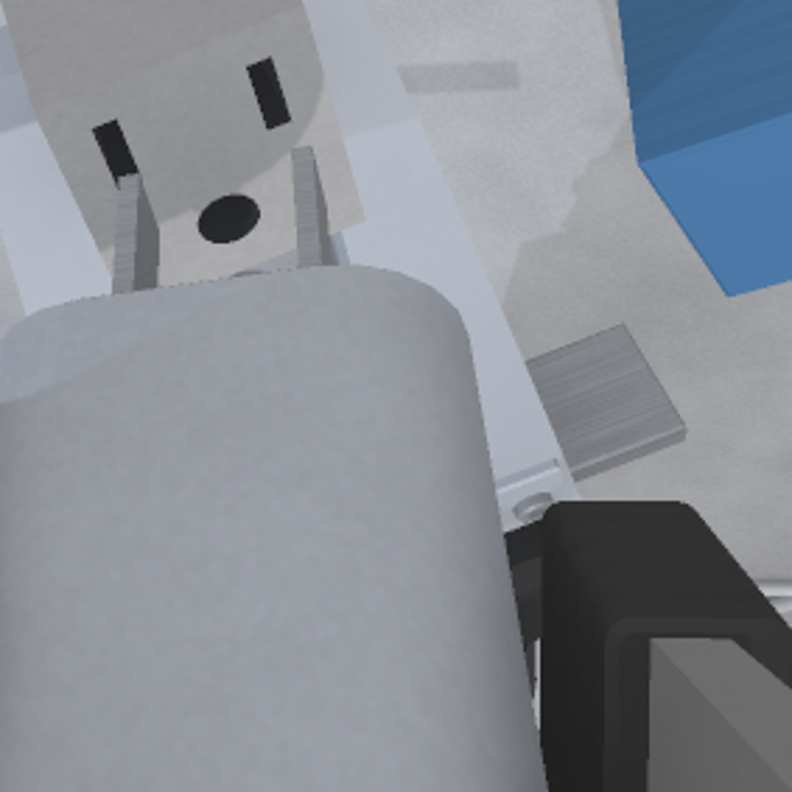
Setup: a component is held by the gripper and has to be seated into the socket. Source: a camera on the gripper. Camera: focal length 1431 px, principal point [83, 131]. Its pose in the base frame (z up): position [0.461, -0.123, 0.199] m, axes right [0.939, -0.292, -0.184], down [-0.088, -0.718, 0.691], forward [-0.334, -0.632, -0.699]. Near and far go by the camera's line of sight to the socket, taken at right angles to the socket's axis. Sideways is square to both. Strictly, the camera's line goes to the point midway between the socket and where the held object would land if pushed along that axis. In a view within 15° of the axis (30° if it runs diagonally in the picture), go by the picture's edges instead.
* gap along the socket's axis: 7.7 mm
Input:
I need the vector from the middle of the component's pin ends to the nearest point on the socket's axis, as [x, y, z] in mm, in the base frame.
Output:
[0.0, 0.2, 0.0]
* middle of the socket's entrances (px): [210, 170]
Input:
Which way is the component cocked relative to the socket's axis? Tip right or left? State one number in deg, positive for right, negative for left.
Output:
16
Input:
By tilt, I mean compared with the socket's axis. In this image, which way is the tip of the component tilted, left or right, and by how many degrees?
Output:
Right, 16 degrees
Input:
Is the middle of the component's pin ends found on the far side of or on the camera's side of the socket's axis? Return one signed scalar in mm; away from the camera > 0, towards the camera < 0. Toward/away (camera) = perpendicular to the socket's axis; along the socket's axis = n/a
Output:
0.2
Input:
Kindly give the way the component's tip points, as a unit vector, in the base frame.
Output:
[-0.13, 0.00, -0.99]
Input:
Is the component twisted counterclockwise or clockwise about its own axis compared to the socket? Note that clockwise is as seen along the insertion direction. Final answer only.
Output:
clockwise
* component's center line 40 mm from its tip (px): [249, 758]
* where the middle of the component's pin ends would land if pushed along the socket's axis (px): [210, 172]
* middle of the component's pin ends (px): [237, 234]
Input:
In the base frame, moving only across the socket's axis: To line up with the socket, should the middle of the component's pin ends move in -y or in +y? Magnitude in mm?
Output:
+y, 0.2 mm
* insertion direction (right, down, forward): [-0.20, -0.60, 0.77]
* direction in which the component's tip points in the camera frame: [0.06, -0.67, 0.74]
